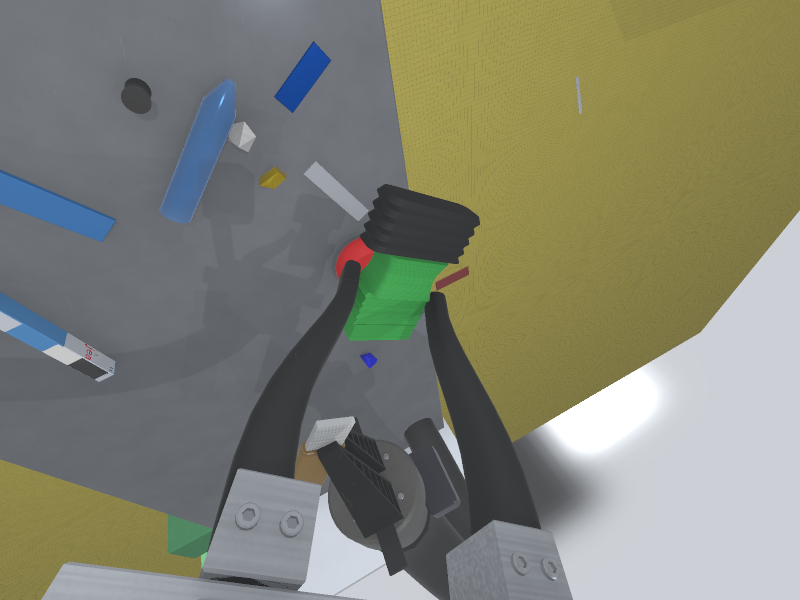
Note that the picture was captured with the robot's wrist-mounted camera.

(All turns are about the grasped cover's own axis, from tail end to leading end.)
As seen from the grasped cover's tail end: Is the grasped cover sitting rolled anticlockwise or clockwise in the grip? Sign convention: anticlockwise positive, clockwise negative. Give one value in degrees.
+25
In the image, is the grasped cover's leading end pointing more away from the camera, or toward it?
away
